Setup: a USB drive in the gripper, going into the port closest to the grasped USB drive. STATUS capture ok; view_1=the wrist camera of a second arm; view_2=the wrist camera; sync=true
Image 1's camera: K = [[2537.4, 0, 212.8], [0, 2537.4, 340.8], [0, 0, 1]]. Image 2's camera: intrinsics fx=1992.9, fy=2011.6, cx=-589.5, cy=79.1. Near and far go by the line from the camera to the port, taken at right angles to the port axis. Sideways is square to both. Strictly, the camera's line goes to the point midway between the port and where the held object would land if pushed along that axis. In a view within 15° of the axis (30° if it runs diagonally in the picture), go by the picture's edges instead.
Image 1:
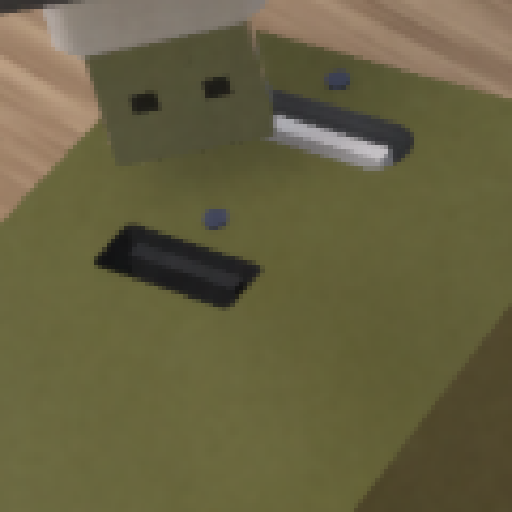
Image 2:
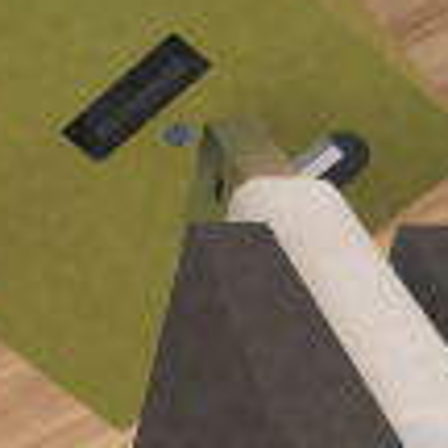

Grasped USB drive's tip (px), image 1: [194, 133]
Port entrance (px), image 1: [176, 265]
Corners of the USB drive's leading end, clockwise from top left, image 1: [114, 131], [271, 97], [277, 136], [117, 170]
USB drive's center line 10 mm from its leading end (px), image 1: [165, 29]
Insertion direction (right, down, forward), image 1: [0.16, 0.71, 0.68]
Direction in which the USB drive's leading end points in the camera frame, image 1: [0.20, 0.68, 0.70]
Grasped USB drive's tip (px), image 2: [218, 182]
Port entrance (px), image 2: [135, 99]
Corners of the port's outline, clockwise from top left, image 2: [58, 132], [173, 31], [214, 65], [99, 164]
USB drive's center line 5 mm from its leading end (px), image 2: [237, 214]
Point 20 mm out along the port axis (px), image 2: [212, 232]
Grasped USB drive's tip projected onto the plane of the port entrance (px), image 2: [188, 132]
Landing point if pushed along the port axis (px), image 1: [212, 214]

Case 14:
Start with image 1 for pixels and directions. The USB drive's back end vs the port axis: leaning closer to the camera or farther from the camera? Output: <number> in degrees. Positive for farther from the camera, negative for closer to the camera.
-1.4

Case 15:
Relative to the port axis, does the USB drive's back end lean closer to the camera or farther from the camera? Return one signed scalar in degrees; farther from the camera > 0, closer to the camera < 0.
-1.4

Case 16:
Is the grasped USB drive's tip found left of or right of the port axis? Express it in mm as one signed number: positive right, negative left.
3

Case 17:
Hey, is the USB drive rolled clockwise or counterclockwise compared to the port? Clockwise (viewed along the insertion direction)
Counterclockwise

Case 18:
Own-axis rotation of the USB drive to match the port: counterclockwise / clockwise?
Clockwise

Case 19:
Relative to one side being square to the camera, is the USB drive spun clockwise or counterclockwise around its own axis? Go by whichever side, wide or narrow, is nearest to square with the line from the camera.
Clockwise

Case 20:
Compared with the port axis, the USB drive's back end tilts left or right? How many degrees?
2.5° left

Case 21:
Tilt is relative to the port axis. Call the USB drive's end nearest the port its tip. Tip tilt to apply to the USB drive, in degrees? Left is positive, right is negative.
+2.5°

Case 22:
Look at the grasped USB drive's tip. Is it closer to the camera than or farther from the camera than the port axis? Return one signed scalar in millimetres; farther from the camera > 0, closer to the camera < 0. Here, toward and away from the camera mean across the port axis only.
5

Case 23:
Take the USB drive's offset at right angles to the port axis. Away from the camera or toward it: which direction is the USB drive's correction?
Toward the camera.
